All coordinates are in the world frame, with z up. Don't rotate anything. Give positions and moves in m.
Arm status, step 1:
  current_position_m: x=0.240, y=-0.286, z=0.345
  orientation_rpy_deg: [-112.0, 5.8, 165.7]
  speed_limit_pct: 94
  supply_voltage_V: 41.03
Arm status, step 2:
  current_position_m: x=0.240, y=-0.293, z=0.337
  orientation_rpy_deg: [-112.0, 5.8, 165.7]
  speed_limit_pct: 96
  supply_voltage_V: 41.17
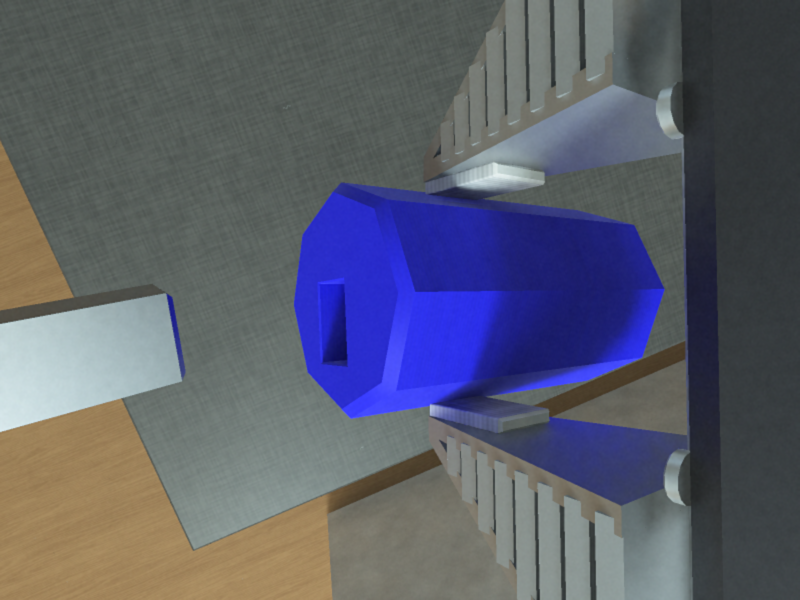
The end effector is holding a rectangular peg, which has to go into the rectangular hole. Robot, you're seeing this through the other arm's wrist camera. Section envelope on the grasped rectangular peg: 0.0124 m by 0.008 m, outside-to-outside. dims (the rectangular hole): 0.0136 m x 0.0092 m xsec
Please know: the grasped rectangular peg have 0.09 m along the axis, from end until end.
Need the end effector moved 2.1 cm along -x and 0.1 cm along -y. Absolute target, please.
x=0.219, y=-0.294, z=0.337
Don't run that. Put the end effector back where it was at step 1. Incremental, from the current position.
x=0.000, y=0.007, z=0.008
